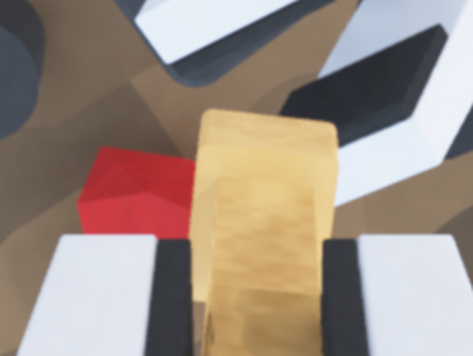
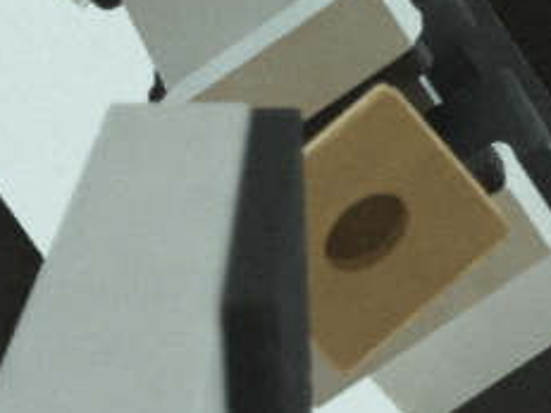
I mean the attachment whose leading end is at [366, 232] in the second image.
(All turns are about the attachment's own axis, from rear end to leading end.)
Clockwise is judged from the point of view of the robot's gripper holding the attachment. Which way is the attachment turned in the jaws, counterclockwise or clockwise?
Clockwise
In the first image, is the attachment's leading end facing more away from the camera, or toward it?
Away
